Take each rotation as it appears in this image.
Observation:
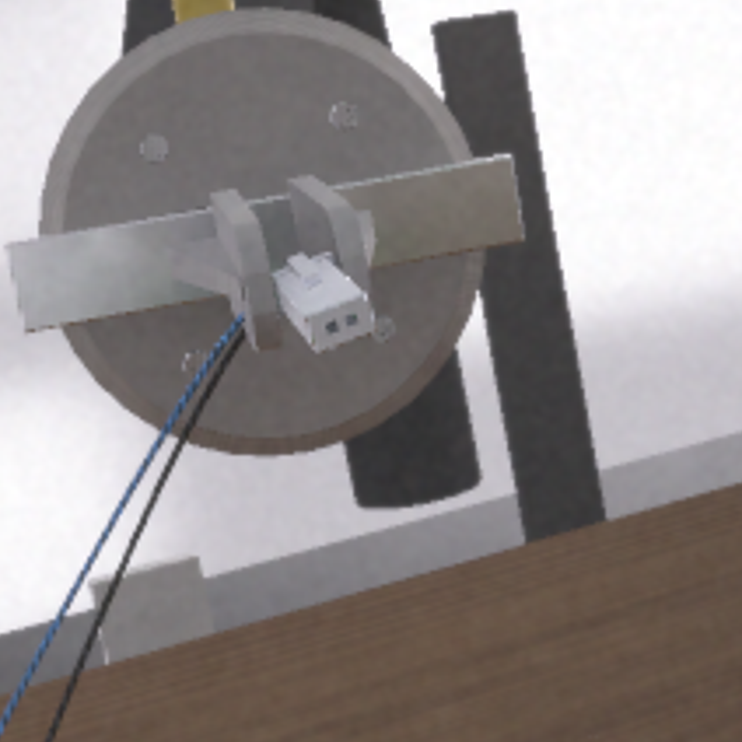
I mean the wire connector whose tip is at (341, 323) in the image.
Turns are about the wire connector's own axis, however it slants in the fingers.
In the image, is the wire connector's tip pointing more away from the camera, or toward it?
Toward

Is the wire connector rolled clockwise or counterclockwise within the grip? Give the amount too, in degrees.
Counterclockwise, 10°
